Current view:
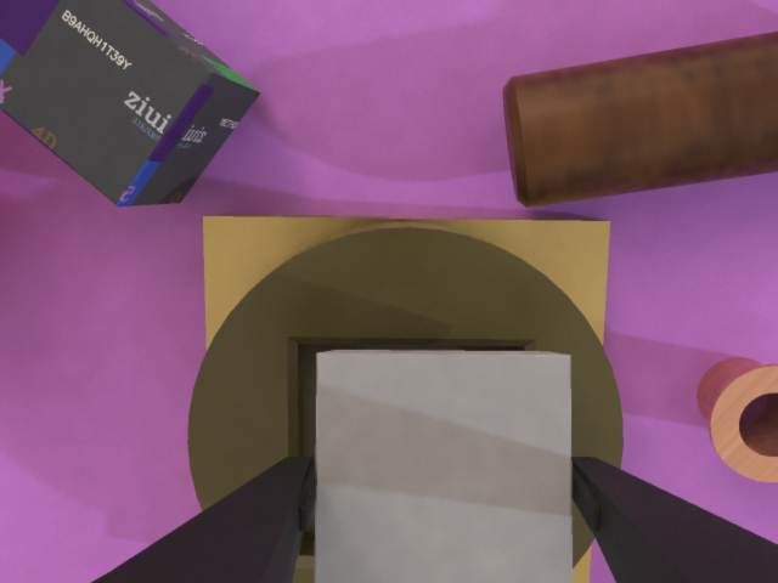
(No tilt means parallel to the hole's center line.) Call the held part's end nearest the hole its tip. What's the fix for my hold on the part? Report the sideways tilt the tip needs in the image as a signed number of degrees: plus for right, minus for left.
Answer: -2°

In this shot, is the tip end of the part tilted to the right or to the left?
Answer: It's tilted to the right.

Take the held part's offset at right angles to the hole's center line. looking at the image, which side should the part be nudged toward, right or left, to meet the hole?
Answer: left

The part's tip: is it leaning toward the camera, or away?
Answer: away

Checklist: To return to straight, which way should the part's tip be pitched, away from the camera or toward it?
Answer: The tip should be pitched 12° toward the camera.

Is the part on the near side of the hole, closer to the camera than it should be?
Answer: Yes

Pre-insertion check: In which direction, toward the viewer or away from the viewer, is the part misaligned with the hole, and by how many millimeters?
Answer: Toward the viewer, 5.0 mm
